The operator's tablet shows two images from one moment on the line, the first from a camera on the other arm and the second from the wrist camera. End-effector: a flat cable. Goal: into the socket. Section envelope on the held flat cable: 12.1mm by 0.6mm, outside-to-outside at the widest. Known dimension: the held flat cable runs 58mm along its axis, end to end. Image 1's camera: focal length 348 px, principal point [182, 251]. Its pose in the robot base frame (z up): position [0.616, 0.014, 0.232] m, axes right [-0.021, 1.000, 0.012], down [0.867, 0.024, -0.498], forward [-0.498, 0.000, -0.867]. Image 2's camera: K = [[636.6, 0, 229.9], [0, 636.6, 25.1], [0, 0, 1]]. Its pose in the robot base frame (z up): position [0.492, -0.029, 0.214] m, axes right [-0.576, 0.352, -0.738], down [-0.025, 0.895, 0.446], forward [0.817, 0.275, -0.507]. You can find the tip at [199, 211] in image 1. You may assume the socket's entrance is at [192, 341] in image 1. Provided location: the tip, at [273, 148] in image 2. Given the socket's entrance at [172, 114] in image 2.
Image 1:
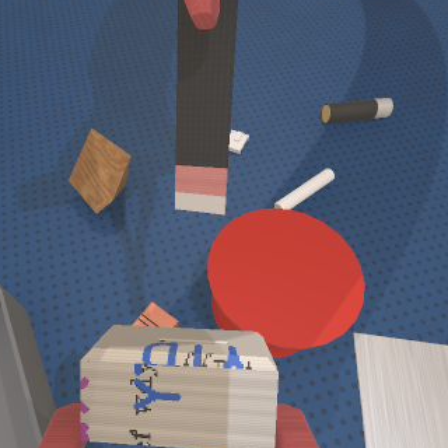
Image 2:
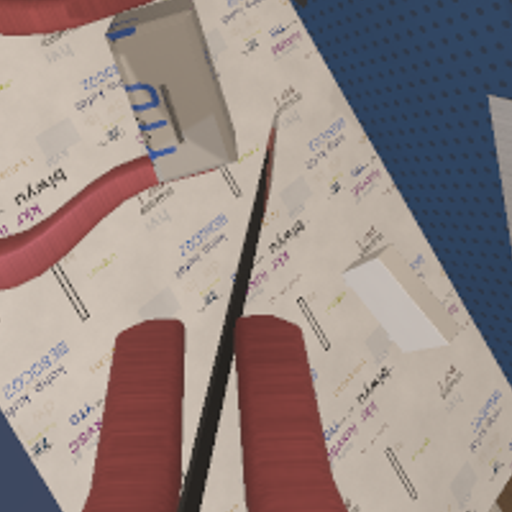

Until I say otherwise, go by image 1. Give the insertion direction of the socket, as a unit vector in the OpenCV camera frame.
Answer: [-0.02, 1.00, 0.09]
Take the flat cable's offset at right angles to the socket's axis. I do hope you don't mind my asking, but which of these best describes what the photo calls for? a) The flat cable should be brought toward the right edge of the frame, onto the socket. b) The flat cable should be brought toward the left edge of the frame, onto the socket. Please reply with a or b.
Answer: b
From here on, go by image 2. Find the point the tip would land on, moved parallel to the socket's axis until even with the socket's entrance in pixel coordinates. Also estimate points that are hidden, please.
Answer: [259, 89]
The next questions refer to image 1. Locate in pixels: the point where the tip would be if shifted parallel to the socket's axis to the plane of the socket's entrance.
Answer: [196, 315]
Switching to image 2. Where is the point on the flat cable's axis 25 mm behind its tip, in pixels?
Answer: [247, 259]
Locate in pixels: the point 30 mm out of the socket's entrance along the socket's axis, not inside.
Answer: [163, 198]
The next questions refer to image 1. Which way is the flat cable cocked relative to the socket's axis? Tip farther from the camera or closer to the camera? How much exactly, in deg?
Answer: 14 degrees farther
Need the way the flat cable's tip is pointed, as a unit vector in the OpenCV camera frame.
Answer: [-0.02, 0.94, 0.33]
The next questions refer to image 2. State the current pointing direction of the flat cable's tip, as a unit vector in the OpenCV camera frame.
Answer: [0.18, -0.35, 0.92]
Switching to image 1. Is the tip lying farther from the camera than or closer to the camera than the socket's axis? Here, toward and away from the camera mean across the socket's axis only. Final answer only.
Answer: Farther
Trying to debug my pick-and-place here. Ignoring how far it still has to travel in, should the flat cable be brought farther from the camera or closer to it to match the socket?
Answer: Closer
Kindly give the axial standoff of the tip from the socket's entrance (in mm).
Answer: 24.4
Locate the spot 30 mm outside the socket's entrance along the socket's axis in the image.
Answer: [197, 177]
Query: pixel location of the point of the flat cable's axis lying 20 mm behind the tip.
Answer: [202, 117]
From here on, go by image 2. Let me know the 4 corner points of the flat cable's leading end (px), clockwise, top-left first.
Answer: [274, 114], [278, 114], [272, 181], [268, 181]
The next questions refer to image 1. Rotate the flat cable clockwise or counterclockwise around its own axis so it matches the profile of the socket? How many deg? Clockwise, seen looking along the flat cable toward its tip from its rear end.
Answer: 20 degrees counterclockwise
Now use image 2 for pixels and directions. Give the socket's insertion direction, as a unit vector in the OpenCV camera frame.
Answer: [-0.05, -0.28, 0.96]
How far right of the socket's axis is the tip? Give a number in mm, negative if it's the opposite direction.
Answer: 17.0
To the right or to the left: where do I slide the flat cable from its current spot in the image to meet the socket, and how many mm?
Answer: To the left, 17.0 mm
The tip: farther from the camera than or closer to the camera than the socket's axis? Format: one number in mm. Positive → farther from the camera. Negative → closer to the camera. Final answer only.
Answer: -4.0
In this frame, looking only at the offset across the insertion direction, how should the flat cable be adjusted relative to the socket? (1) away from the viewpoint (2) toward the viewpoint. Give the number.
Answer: 1
